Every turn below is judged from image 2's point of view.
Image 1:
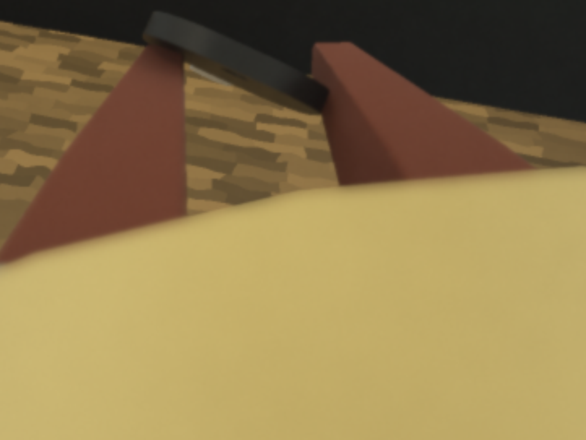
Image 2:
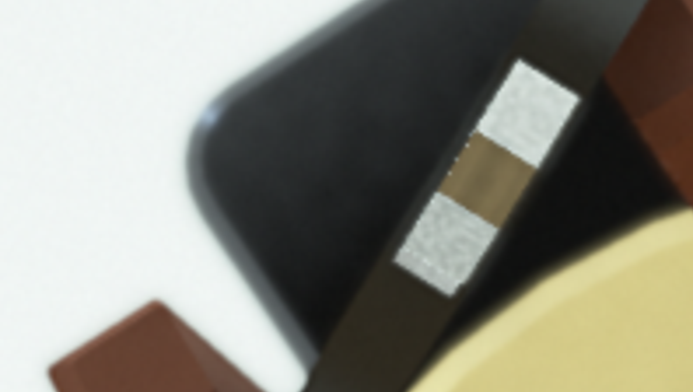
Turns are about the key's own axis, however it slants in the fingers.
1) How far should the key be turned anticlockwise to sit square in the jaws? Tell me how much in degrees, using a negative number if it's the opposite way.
-25

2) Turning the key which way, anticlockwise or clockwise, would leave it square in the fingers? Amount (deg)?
clockwise, 25 degrees
